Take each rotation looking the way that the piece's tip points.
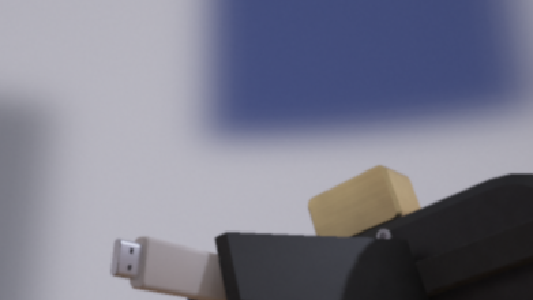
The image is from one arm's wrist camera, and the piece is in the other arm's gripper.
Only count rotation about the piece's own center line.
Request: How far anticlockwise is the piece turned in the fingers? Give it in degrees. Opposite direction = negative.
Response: +19
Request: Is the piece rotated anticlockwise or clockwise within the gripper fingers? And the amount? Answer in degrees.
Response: anticlockwise, 19°
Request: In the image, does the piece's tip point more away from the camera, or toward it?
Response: toward
